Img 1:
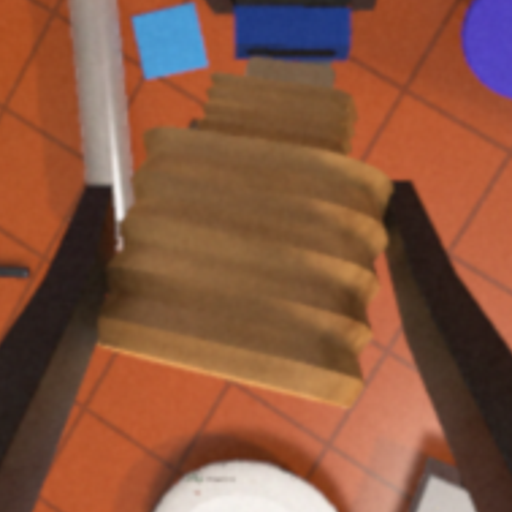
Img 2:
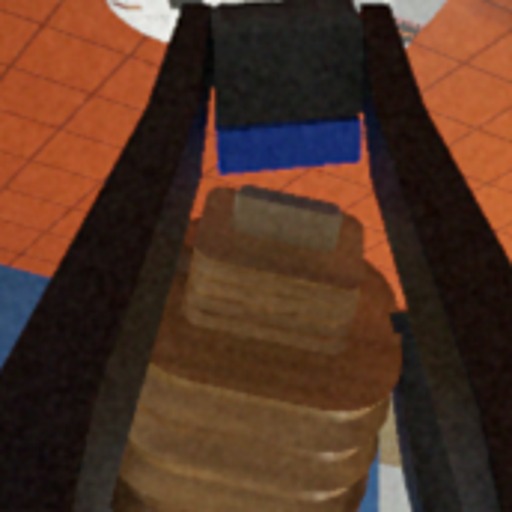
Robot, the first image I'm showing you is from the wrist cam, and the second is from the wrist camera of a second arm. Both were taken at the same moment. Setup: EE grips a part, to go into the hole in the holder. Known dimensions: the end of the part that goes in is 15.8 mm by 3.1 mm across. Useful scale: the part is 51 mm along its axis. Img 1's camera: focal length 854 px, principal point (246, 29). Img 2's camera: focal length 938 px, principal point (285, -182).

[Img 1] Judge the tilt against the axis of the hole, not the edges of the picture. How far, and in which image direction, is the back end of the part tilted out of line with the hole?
12° to the left

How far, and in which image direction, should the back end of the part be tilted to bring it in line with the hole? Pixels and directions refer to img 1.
12° to the right

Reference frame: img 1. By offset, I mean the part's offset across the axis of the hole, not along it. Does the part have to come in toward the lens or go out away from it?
out

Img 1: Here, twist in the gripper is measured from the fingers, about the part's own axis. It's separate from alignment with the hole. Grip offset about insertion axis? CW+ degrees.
-12°

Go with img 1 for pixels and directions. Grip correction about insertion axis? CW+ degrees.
+12°

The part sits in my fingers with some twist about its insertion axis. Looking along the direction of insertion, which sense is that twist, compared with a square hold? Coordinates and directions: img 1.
Counterclockwise

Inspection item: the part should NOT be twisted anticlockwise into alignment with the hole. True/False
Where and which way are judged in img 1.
True

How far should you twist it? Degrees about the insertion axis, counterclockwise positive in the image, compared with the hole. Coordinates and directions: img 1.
-12
